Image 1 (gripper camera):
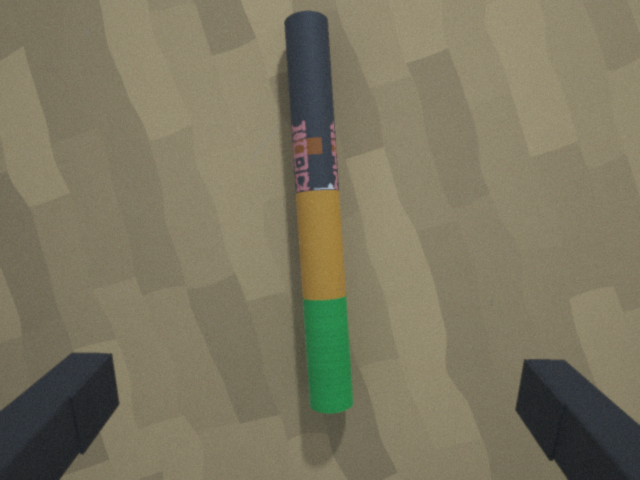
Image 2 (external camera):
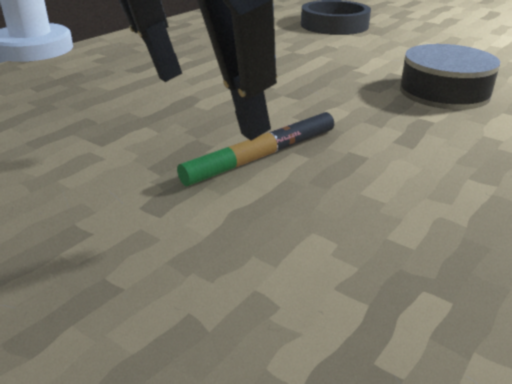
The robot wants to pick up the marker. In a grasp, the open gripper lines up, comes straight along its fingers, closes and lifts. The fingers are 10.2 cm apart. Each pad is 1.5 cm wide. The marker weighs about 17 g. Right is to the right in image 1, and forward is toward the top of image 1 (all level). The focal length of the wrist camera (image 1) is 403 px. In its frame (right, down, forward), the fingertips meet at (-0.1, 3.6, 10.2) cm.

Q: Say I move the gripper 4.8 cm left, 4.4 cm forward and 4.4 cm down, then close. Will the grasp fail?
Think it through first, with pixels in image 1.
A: Open fingertips: (44, 213) and (326, 217)
Their height above the table: 1.1 cm
Way in: a finger hits the marker at (327, 242).
Answer: Yes

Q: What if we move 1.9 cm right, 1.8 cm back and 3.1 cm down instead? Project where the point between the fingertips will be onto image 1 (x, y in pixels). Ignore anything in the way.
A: (375, 401)
